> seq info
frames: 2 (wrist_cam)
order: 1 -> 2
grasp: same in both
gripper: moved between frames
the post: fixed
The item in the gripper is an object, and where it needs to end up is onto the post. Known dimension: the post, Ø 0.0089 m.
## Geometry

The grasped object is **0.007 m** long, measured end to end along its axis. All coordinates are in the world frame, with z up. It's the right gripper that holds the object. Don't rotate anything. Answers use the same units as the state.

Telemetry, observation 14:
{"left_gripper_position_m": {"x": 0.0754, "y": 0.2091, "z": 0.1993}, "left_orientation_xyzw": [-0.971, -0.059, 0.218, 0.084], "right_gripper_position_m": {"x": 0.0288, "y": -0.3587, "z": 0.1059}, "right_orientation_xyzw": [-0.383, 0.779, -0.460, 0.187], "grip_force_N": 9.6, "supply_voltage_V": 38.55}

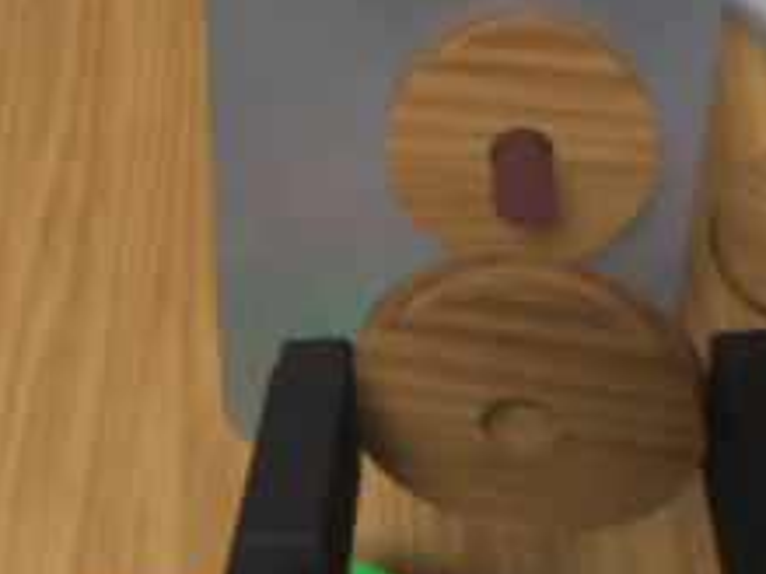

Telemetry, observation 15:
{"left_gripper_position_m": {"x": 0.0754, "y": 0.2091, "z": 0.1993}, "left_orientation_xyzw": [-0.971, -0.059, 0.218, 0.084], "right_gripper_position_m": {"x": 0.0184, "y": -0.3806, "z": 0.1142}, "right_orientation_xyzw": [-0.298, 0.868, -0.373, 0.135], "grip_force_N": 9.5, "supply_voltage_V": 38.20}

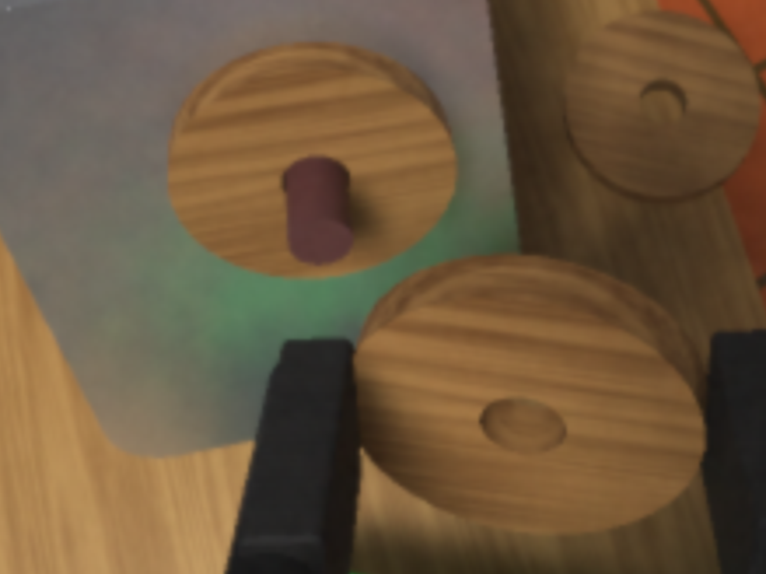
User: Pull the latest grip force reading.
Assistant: 9.5 N

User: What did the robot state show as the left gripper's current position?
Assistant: {"x": 0.0754, "y": 0.2091, "z": 0.1993}
